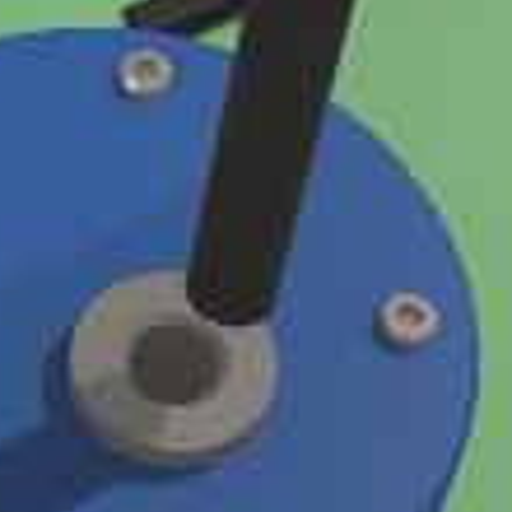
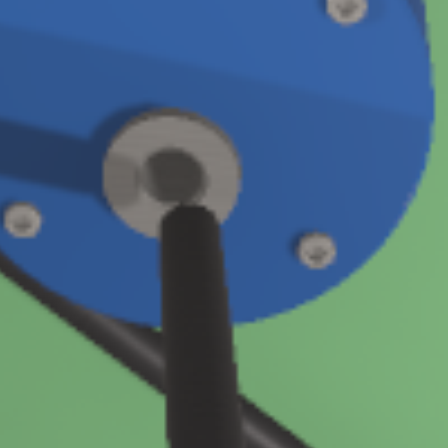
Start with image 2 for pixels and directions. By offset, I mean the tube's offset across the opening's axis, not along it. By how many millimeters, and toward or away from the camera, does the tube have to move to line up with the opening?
2 mm toward the camera.

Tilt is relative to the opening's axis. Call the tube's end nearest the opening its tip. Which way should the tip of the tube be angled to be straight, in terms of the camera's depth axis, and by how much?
Toward the camera, 3.9°

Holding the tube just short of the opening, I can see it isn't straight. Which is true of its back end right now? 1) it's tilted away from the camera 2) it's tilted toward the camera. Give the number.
2

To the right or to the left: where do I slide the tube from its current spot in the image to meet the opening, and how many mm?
To the left, 4 mm

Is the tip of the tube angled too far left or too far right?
Too far left

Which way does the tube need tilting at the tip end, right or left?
Right

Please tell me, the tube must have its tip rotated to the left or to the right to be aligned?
To the right.
